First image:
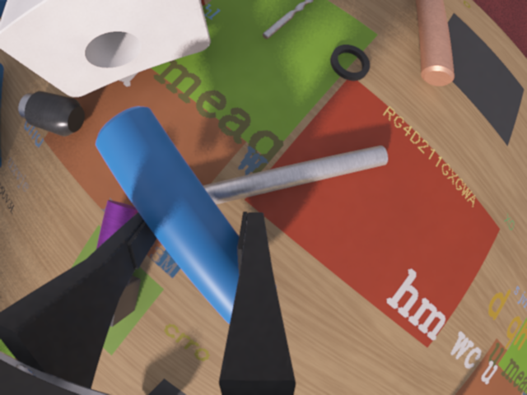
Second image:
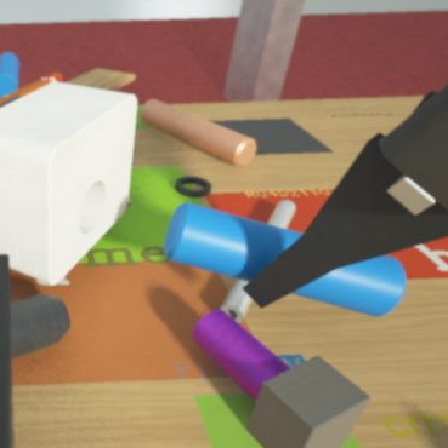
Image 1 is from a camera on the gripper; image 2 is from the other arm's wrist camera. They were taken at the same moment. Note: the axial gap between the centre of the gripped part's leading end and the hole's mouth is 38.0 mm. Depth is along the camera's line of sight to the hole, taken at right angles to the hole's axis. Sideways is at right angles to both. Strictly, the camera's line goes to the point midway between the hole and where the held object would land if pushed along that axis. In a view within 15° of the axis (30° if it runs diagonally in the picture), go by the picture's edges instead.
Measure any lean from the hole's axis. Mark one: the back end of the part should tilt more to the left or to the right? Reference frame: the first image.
left
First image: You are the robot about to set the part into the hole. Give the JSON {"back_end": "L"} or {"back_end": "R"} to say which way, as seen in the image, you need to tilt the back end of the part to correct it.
{"back_end": "L"}
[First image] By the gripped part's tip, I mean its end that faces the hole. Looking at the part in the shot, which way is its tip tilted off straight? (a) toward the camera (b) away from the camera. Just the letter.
a
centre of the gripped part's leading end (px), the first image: (121, 124)
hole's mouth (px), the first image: (112, 50)
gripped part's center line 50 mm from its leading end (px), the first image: (192, 229)
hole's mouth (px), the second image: (92, 207)
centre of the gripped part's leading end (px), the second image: (172, 229)
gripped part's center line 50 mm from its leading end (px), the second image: (289, 261)
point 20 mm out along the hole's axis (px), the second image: (132, 219)
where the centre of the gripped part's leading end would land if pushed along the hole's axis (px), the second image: (94, 206)
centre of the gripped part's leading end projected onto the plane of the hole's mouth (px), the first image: (115, 50)
